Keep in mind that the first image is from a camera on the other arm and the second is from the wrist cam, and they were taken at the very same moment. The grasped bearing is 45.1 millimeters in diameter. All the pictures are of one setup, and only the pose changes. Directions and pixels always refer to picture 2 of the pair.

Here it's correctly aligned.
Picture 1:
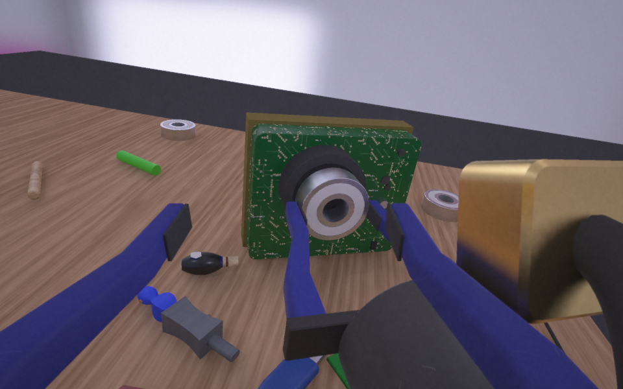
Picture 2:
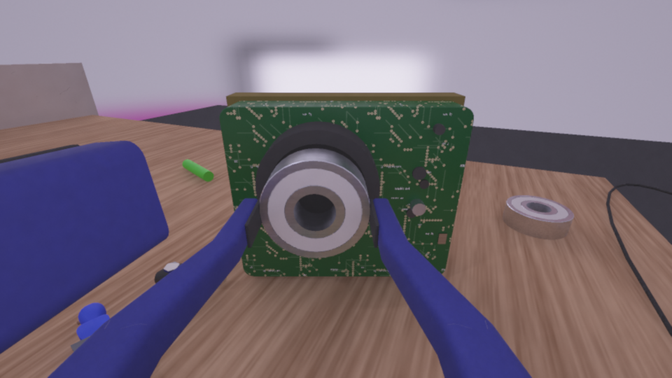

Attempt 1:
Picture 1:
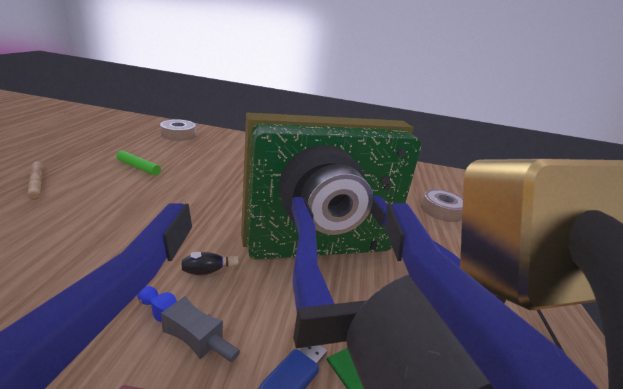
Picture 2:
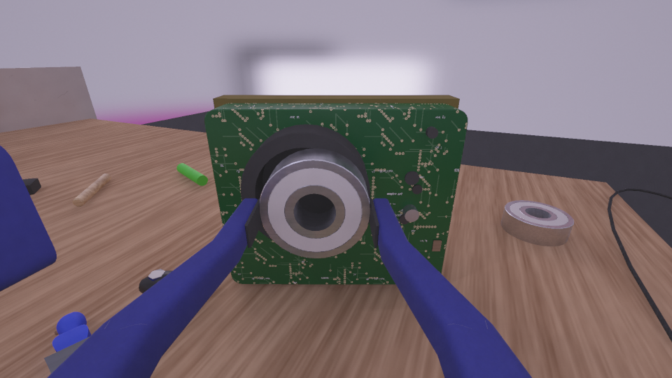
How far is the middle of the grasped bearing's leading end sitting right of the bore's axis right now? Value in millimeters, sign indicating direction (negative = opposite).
5
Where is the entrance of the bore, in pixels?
[305, 196]
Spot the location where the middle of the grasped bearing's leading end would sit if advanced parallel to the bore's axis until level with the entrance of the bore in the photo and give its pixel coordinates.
[317, 196]

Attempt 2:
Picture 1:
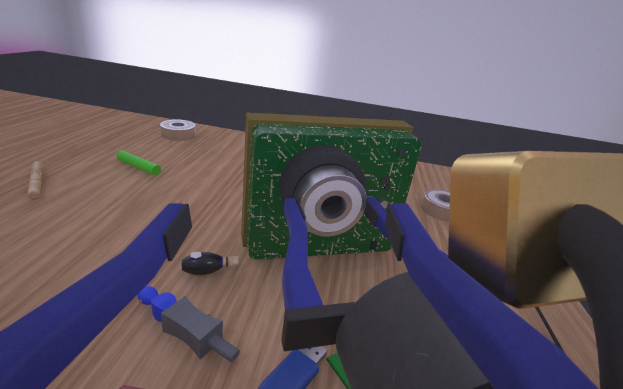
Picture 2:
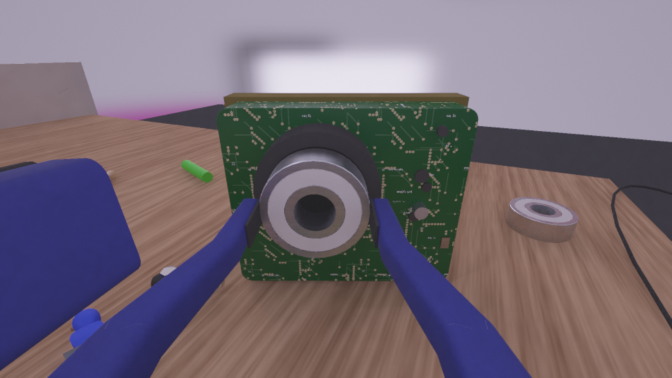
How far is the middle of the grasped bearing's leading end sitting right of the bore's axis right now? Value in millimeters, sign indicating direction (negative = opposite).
0
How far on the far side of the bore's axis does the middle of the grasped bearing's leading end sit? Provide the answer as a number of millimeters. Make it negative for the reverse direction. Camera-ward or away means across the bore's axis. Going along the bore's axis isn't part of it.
0
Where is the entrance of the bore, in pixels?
[317, 194]
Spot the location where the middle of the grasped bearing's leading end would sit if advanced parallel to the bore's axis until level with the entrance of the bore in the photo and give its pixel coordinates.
[317, 194]
